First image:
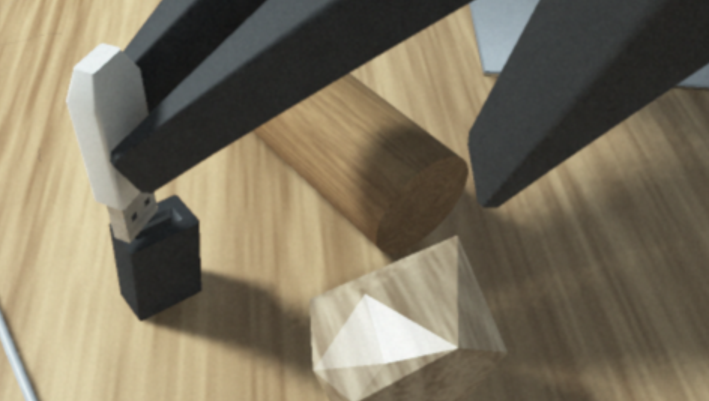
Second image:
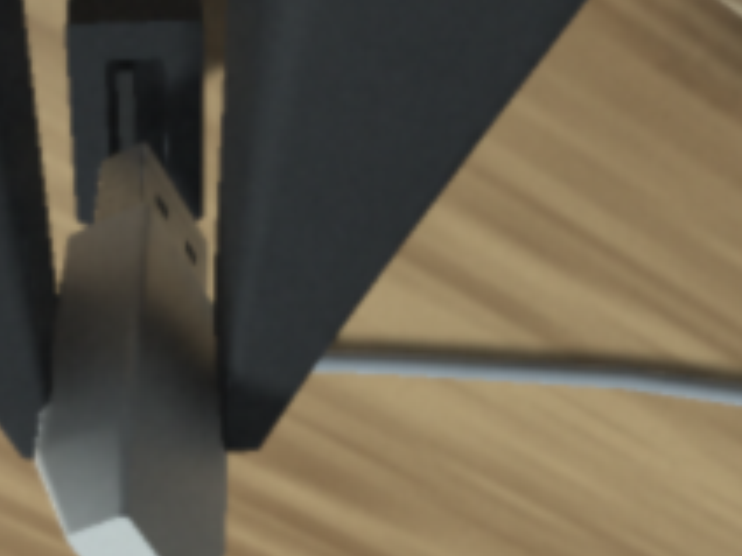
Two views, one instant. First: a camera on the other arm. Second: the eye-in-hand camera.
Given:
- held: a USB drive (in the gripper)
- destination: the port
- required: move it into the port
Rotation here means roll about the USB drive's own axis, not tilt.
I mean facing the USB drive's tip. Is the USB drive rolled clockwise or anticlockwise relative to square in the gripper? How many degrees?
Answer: clockwise, 27°
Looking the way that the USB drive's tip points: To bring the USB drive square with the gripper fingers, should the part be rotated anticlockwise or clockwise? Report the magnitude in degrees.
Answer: clockwise, 27°
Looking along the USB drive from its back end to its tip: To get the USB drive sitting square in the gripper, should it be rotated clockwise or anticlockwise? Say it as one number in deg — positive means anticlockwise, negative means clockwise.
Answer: -27
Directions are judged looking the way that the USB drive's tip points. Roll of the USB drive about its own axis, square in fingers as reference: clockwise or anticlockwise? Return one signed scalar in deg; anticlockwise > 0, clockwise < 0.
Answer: +27
